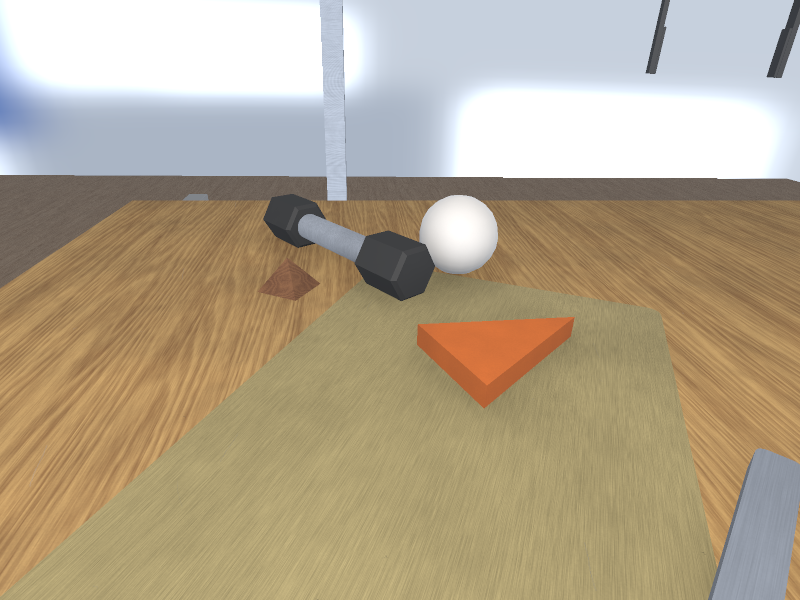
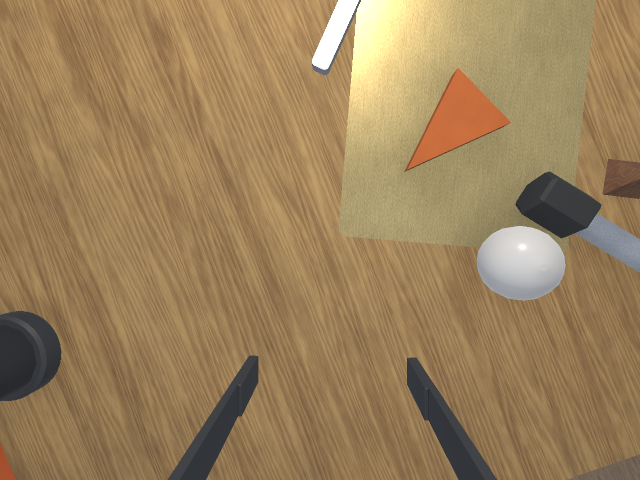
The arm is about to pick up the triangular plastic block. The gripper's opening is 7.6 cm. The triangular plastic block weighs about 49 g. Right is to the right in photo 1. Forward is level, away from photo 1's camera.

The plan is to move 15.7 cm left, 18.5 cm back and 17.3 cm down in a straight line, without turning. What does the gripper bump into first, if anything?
The triangular plastic block
